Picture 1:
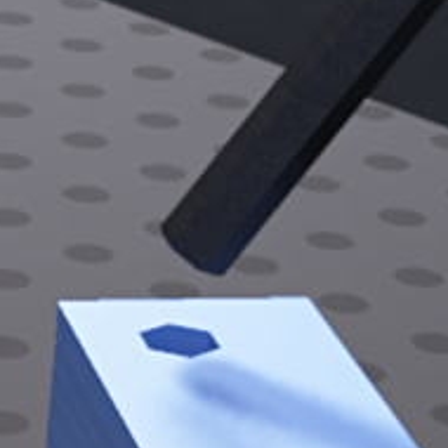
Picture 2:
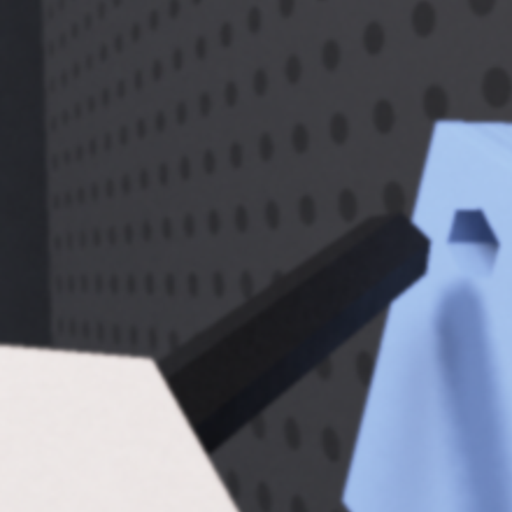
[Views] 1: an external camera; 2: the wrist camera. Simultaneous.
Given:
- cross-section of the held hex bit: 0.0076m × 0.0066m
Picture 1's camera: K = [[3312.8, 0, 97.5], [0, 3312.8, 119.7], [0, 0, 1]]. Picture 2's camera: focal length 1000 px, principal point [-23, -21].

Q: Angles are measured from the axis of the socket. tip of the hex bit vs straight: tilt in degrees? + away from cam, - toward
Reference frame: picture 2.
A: +27°

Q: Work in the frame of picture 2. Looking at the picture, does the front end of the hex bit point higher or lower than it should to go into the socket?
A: higher

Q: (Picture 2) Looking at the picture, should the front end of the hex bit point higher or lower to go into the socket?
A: lower

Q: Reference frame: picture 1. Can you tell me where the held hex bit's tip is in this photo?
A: [188, 254]

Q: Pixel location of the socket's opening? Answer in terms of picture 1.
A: [179, 340]

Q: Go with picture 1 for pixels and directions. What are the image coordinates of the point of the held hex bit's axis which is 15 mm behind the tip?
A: [287, 131]

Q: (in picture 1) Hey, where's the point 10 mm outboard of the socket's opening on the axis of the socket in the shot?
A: [189, 242]

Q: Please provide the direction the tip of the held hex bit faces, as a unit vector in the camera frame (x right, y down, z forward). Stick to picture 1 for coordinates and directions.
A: [-0.61, 0.77, 0.20]

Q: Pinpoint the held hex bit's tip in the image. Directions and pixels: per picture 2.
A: [399, 243]

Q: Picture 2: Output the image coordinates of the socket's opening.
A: [472, 243]

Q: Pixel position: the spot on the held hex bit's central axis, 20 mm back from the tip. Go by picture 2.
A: [301, 317]

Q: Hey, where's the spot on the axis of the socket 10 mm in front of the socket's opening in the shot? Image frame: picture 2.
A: [388, 243]

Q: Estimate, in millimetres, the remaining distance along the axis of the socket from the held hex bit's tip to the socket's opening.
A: 8.7 mm

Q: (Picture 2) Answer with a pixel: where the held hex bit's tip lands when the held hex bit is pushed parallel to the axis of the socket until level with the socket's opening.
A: [472, 243]

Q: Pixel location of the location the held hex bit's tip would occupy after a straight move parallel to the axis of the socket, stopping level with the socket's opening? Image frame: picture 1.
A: [180, 340]
